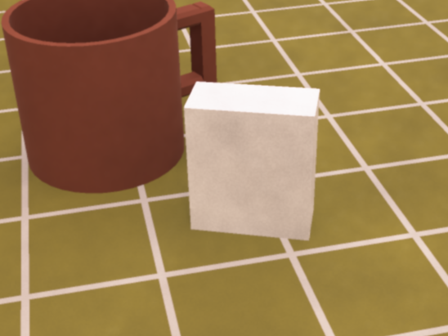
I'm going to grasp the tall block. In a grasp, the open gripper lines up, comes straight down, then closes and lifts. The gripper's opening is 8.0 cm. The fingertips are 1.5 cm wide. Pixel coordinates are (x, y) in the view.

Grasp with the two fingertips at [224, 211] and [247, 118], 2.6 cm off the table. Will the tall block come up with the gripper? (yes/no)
yes
